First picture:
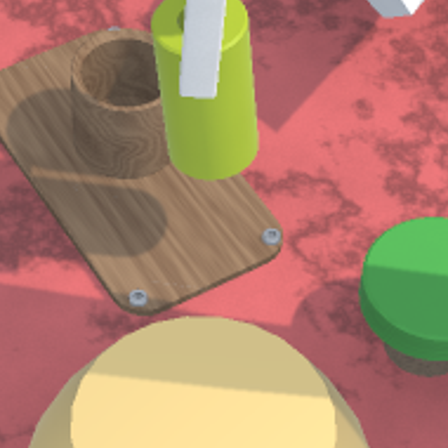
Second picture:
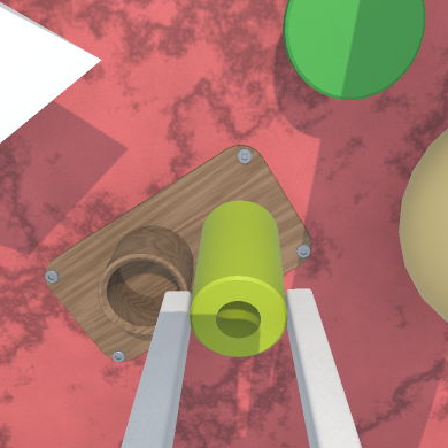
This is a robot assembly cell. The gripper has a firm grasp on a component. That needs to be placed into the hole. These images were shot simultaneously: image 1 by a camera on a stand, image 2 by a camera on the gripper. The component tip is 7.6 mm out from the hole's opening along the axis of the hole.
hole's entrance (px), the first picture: [126, 68]
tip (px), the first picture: [213, 145]
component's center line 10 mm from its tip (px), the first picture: [210, 121]
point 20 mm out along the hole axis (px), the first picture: [126, 20]
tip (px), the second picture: [240, 236]
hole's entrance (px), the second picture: [143, 296]
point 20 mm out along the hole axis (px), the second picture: [134, 322]
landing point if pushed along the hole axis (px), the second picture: [240, 228]
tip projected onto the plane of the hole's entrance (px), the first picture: [212, 163]

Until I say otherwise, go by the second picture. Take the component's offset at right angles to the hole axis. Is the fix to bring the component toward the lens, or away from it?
Away from the lens, 32.9 mm.

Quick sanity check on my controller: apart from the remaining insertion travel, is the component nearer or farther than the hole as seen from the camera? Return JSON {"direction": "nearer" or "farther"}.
{"direction": "nearer"}

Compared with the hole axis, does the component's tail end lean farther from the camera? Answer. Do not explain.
yes

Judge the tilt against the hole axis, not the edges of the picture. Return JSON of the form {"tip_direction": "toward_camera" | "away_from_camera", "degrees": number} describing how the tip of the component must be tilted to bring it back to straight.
{"tip_direction": "away_from_camera", "degrees": 6}
